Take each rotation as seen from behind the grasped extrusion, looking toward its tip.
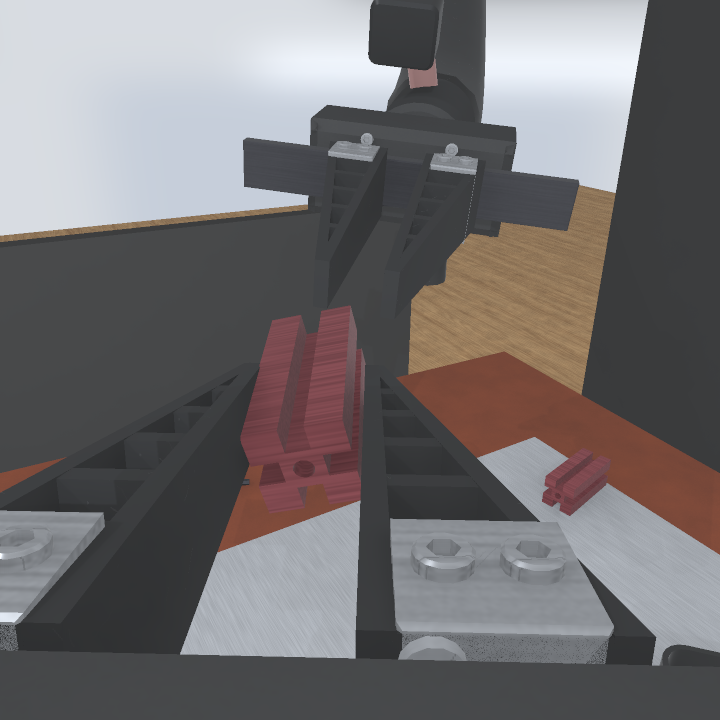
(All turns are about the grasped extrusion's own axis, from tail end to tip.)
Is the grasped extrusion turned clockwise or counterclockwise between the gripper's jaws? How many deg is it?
Counterclockwise, 13 degrees
